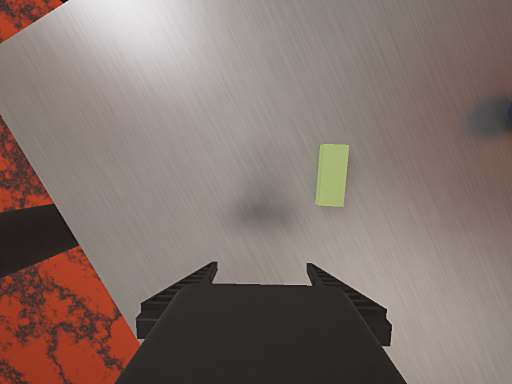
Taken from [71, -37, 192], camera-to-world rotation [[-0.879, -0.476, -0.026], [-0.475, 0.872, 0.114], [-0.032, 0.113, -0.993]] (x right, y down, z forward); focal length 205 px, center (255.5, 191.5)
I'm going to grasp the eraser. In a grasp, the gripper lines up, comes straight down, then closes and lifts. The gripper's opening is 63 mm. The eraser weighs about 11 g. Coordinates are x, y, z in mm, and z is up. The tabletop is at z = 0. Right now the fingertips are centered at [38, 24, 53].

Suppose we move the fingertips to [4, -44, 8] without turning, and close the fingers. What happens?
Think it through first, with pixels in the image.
Open fingertips: [296, 197] and [367, 197]
Their height above the table: 8 mm
Way in: clear.
The fingers overlap it by 4 mm from their tips.
Width at the pads: 21 mm
Once gripped, the pads press on it head-on.
Weight: about 11 g
Center of mass: [331, 175], 20 mm horizontally from the middle of where it's gripped
The pads can hold that.
Answer: It's held firmly, and lifts cleanly.
